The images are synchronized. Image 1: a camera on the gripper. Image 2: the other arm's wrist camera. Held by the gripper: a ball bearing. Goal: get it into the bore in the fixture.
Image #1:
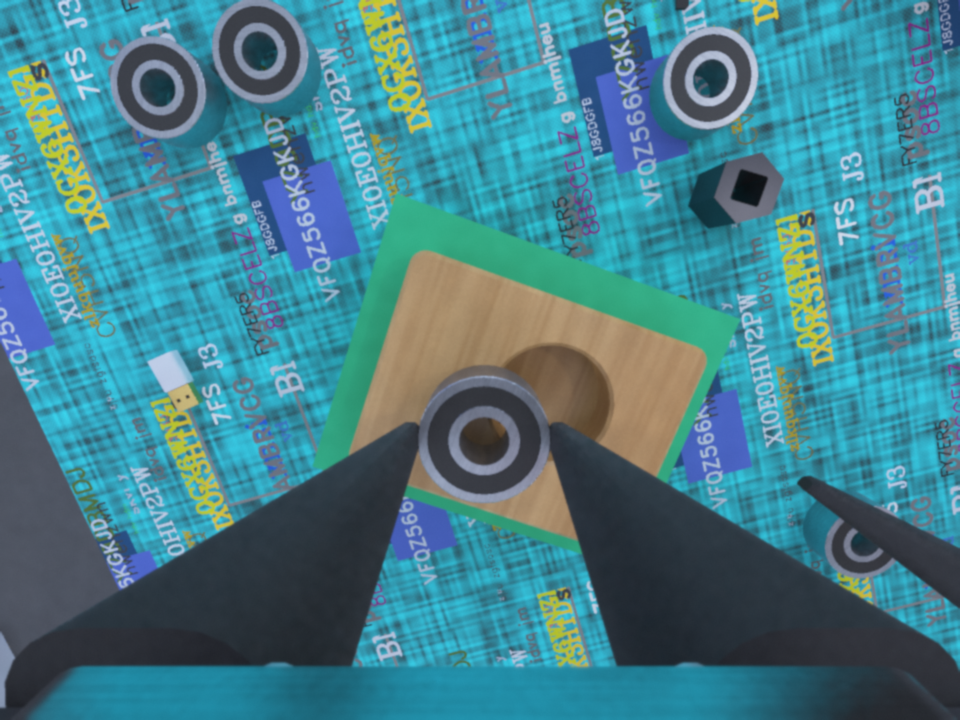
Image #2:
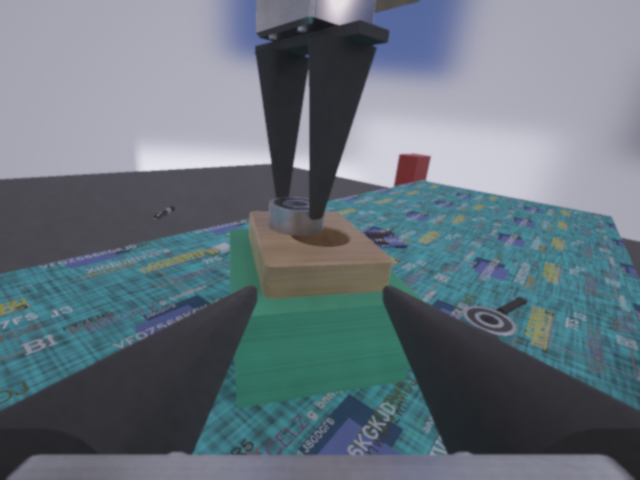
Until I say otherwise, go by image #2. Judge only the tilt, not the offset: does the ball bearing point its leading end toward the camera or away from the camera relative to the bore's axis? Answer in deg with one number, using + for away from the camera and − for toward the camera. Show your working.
If it were straight, the ball bearing would be seen about 72° from end-on
It's seen about 72° from end-on
Its rear end leans 72 - 72 = 0°
Final answer: 0
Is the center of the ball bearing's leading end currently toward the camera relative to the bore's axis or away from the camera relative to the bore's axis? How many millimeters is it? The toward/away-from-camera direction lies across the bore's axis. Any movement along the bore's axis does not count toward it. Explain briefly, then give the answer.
Image #2: leading end at (296,226), bore at (320,235)
Image #1: leading end at (484,423), bore at (550,405)
Let g be the gap along the axis, d the offset away from image #2's camera, and s the offset to the right in image #2
s ≈ -18.3 mm
In image #2 it looks 4.8 mm out along the axis: 0.94 g + 0.33 d + 0.01 s = 4.8
In image #1 it looks -4.3 mm out along the axis: 0.31 g - 0.84 d - 0.44 s = -4.3
Solving: g = 0.1 mm, d = 14.8 mm
Final answer: Away, 14.8 mm
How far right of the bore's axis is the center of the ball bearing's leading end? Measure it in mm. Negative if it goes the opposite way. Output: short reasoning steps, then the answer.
Leading end at (296,226), bore at (320,235)
Gap along the axis ≈ 0.1 mm
Pushed straight in, it lands at (296,226)
Its miss has a component of 25.1 px left
Scale that way ≈ 1.37 px/mm
Offset = 25.1 / 1.37 = 18.3 mm
Final answer: -18.3
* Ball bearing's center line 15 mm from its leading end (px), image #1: (484,438)
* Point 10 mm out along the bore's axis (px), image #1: (554,414)
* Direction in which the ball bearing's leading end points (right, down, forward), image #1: [0.00, -0.18, 0.98]
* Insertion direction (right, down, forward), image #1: [0.00, -0.18, 0.98]
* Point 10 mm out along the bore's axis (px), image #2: (321,221)
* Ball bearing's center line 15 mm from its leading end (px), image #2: (297,206)
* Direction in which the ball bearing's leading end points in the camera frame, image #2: [-0.09, 0.93, 0.35]
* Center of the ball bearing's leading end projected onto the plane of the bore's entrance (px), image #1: (484,423)
